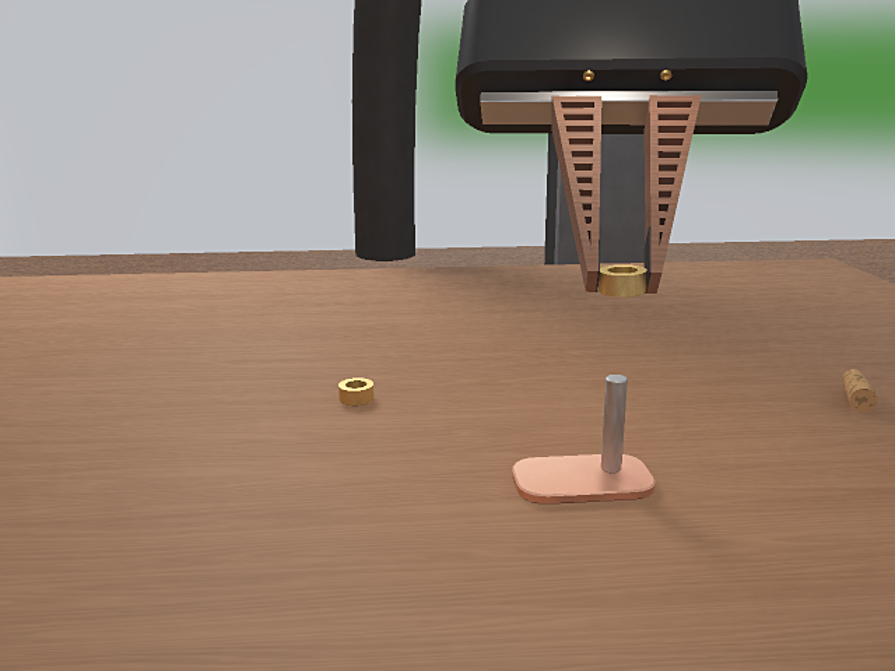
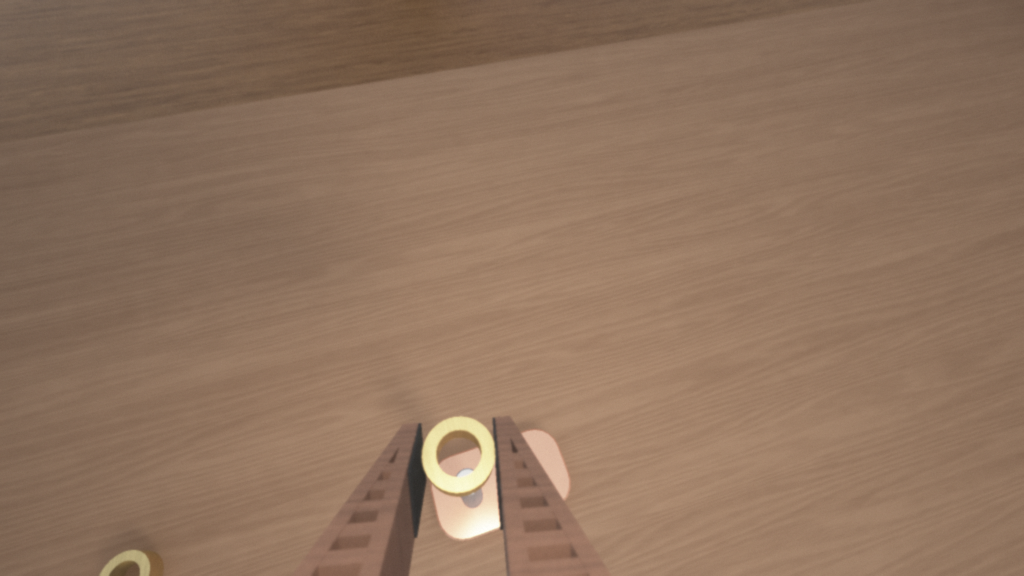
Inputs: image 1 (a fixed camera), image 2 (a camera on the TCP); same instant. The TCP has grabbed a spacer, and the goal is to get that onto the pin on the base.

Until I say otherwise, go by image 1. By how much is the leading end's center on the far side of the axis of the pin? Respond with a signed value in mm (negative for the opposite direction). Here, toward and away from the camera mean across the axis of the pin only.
-0.1
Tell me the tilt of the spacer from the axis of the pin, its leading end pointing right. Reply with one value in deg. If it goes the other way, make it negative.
2.5
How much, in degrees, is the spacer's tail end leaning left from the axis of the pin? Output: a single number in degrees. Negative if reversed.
2.5
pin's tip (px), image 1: [616, 377]
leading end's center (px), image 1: [622, 291]
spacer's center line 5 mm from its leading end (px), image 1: [622, 279]
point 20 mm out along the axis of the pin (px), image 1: [619, 334]
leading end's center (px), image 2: [459, 459]
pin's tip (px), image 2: [467, 481]
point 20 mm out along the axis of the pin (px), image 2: [463, 471]
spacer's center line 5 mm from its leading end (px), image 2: [459, 456]
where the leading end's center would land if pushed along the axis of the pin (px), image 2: [467, 481]
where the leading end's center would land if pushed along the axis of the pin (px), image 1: [616, 377]
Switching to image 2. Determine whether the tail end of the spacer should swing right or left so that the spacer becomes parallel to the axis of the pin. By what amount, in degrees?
left, 2.5 deg
